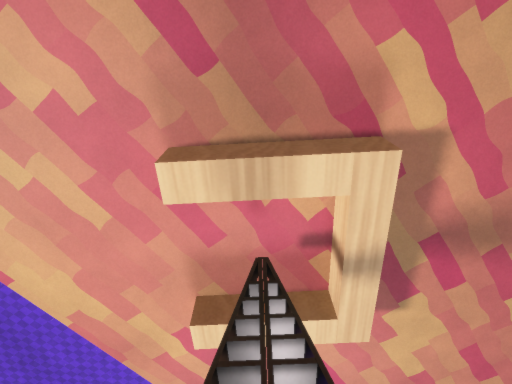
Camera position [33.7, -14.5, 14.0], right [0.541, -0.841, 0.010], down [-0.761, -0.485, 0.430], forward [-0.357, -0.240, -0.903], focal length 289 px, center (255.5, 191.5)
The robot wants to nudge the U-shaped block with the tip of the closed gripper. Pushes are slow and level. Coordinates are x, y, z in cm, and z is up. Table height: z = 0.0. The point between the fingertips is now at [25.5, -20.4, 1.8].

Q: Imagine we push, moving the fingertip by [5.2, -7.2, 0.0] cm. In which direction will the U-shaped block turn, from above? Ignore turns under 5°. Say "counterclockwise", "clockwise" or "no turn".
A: no turn
